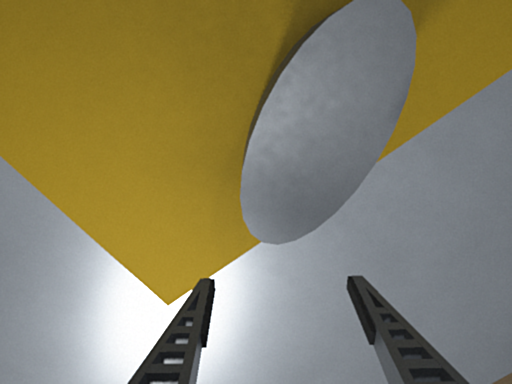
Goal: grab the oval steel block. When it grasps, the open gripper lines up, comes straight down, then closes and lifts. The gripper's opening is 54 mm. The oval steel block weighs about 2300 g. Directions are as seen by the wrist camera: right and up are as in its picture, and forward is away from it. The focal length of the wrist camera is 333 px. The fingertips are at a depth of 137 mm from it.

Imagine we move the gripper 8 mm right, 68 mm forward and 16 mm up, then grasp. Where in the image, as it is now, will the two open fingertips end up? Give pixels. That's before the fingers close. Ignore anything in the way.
(241, 226) and (329, 225)

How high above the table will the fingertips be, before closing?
24 mm

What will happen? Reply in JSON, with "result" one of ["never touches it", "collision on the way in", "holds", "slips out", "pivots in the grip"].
{"result": "slips out"}

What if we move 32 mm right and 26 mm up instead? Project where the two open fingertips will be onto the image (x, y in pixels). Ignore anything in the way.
(294, 221) and (425, 219)

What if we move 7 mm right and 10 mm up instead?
(233, 260) and (364, 257)
